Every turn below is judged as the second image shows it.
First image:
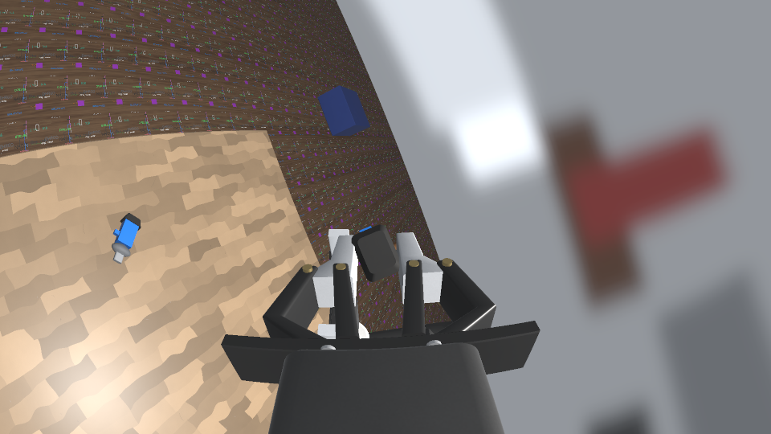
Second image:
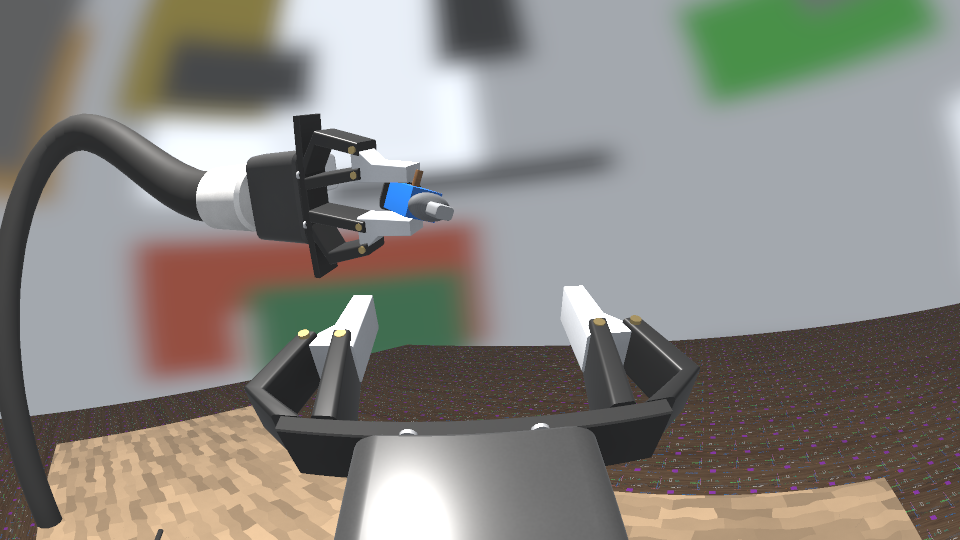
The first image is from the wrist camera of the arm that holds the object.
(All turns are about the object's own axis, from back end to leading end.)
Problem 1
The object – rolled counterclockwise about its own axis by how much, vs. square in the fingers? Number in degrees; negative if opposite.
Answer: -21
